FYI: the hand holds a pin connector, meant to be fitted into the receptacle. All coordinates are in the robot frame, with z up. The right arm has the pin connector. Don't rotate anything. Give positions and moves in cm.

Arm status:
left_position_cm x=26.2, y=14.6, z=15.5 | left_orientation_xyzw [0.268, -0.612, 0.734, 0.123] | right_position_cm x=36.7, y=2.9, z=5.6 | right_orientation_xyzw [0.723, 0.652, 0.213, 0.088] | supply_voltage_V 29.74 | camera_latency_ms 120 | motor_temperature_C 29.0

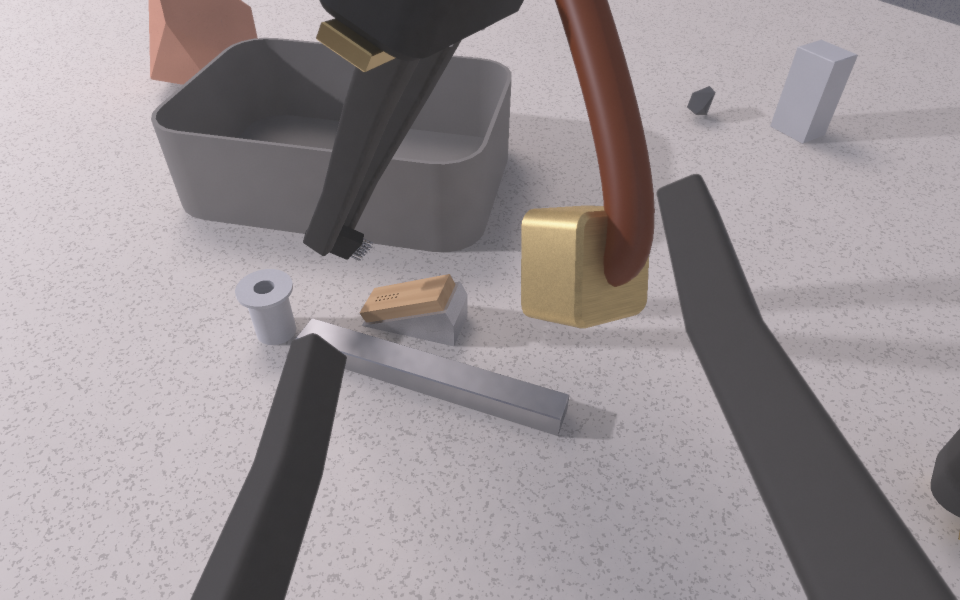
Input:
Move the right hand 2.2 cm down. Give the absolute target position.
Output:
x=36.7, y=2.9, z=3.4
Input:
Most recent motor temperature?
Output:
29.0 C
